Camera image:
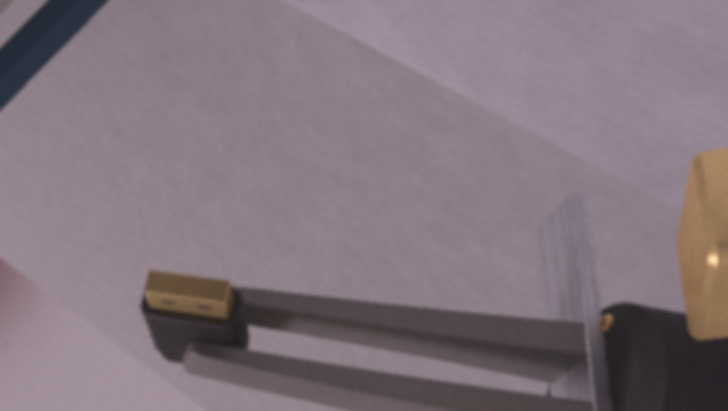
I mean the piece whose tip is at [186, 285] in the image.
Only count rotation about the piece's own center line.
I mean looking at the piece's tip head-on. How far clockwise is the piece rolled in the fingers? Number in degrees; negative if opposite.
11
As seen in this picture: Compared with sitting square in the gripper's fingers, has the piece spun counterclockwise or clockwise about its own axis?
Clockwise
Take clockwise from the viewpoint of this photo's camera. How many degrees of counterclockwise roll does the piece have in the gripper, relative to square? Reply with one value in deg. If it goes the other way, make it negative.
-11
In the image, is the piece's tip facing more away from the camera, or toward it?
Toward
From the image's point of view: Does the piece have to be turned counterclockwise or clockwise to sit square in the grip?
Counterclockwise
